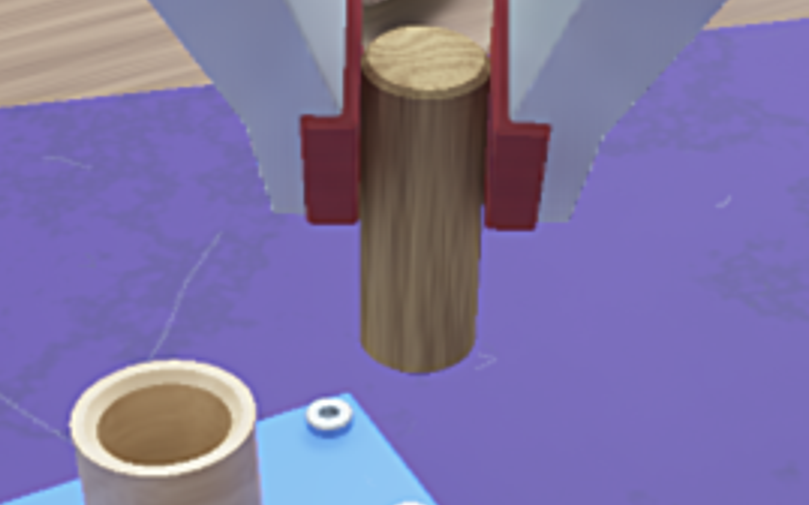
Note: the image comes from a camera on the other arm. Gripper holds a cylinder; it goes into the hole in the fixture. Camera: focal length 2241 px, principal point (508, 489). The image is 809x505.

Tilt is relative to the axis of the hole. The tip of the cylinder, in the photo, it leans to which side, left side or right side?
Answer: left
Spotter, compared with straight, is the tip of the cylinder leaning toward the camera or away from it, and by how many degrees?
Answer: Away from the camera, 3°
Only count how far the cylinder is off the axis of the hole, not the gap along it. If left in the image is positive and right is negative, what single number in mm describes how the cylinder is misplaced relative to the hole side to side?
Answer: -31.7 mm
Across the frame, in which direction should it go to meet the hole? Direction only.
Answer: left
